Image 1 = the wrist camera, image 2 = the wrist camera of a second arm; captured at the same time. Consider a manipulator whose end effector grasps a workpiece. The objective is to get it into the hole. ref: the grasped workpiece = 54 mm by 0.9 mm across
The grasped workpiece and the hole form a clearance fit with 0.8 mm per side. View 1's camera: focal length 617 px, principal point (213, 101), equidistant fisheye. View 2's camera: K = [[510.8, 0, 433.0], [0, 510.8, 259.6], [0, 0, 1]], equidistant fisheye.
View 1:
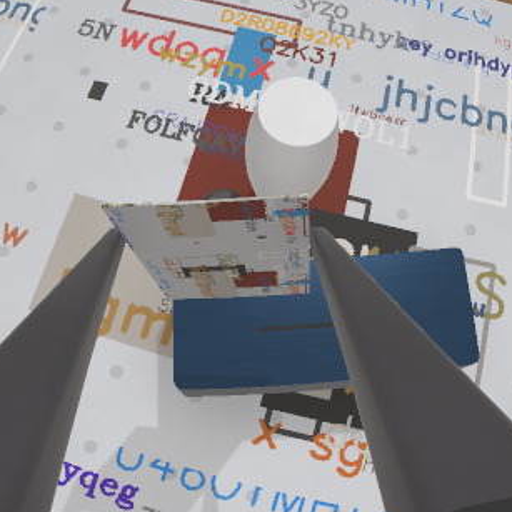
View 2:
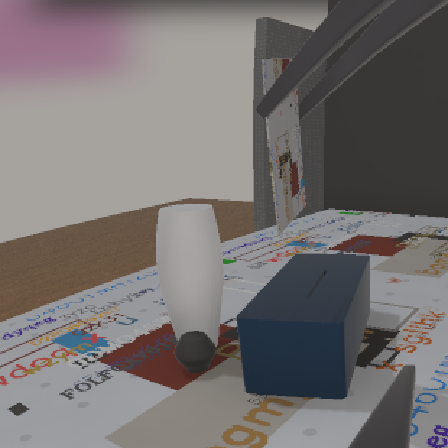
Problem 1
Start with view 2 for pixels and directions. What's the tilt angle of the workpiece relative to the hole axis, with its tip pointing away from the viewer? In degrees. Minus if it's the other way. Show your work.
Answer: If it were straight, the workpiece would be seen about 80° from end-on
It's seen about 74° from end-on
Its upper end leans 80 - 74 = 6° toward the viewer, so its tip points away from the viewer
Final answer: +6

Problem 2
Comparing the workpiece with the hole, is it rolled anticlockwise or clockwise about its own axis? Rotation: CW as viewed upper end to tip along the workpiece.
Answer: Clockwise

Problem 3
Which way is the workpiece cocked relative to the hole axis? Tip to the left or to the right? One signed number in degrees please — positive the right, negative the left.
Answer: +5

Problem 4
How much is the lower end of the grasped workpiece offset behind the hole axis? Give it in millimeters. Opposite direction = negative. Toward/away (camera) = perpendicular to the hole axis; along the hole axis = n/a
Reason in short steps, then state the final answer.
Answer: View 2: tip at (293, 219), hole at (317, 282)
View 1: tip at (238, 296), hole at (320, 325)
Let g be the gap along the axis, d the offset away from view 2's camera, and s the offset to the right in view 2
s ≈ -13.2 mm
In view 2 it looks 34.9 mm out along the axis: 0.96 g + 0.3 d + 0.01 s = 34.9
In view 1 it looks -9.8 mm out along the axis: 0.24 g + 0.79 d - 0.56 s = -9.8
Solving: g = 47.8 mm, d = -36.3 mm
Final answer: -36.3

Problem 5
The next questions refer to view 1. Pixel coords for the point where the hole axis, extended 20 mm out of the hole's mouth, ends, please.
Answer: (327, 316)

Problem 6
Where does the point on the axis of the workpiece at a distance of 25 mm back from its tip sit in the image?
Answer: (230, 275)

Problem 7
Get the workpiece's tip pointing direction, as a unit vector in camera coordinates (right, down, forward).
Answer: [0.14, 0.56, 0.81]

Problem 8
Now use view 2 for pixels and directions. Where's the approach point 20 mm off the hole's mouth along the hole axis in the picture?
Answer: (316, 252)

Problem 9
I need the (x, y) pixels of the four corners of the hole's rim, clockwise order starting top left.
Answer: (323, 270), (327, 270), (310, 297), (306, 296)

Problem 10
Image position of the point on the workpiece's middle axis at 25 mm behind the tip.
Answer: (288, 174)

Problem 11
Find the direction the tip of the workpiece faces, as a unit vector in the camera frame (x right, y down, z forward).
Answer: [0.02, 0.93, 0.37]

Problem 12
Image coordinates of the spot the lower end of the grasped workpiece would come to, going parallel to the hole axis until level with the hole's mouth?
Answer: (296, 302)

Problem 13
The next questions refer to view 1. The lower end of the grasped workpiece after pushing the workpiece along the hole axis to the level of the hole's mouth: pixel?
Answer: (236, 320)
